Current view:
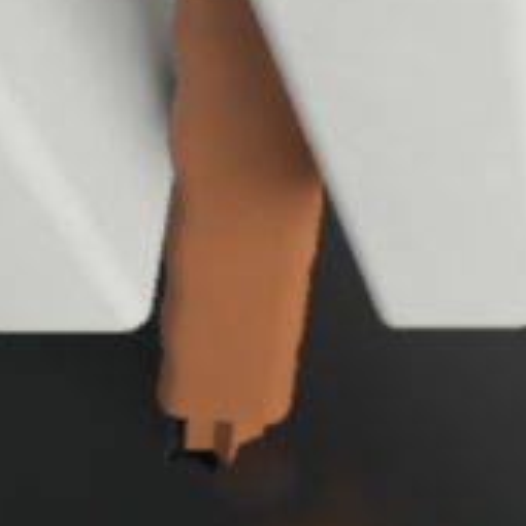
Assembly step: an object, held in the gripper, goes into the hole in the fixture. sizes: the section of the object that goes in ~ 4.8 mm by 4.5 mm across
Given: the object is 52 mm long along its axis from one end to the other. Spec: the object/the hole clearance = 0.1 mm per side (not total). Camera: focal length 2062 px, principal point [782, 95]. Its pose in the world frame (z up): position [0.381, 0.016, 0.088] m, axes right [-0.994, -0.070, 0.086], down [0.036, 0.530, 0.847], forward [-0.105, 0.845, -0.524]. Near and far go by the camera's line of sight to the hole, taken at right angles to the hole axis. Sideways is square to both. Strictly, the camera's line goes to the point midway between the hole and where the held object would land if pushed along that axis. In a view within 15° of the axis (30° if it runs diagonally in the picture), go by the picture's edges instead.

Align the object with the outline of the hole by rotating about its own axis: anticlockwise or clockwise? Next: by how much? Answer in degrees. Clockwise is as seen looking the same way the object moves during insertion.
anticlockwise, 4°
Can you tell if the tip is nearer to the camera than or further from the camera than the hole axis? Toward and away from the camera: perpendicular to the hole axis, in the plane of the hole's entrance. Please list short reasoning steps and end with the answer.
Tip at [222, 431], hole at [202, 434]
Gap along the axis ≈ 0.6 mm
Pushed straight in, it lands at [223, 435]
Its miss has a component of 9.6 px nearer to the camera
Scale that way ≈ 14.07 px/mm
Offset = 9.6 / 14.07 = 0.7 mm
So: nearer
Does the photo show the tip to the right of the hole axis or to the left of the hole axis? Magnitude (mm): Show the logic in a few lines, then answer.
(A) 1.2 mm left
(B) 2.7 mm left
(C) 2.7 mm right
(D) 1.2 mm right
Tip at [222, 431], hole at [202, 434]
Gap along the axis ≈ 0.6 mm
Pushed straight in, it lands at [223, 435]
Its miss has a component of 19.0 px to the right
Scale that way ≈ 16.32 px/mm
Offset = 19.0 / 16.32 = 1.2 mm
So: D
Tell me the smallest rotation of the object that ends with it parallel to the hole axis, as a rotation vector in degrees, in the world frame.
[-1, 0, 12]
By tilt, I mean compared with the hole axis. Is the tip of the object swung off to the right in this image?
No.
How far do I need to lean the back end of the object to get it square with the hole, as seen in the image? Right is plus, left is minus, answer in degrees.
-11°
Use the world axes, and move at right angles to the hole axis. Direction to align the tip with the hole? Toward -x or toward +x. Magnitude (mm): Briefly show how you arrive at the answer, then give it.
Move to the right ≈ -1.2 mm, along [-0.91, -0.01, -0.41]
Move further from the camera ≈ 0.7 mm, along [0.41, 0.00, -0.91]
x: -1.2 × -0.91 + 0.7 × 0.41 = 1.4 mm
So: +x, 1.4 mm
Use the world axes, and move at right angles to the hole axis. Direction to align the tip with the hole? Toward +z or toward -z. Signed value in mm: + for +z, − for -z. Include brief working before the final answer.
Move to the right ≈ -1.2 mm, along [-0.91, -0.01, -0.41]
Move further from the camera ≈ 0.7 mm, along [0.41, 0.00, -0.91]
z: -1.2 × -0.41 + 0.7 × -0.91 = -0.1 mm
So: -0.1
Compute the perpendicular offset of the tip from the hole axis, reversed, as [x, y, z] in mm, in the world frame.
[1.3, 0.0, -0.1]
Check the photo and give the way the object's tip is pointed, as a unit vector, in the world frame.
[0.19, 0.98, 0.01]
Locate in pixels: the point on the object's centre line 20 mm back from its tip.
[236, 286]
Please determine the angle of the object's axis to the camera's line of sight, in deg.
24°
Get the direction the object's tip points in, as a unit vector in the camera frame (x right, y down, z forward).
[-0.26, 0.54, 0.80]
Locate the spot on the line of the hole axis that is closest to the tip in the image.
[200, 430]
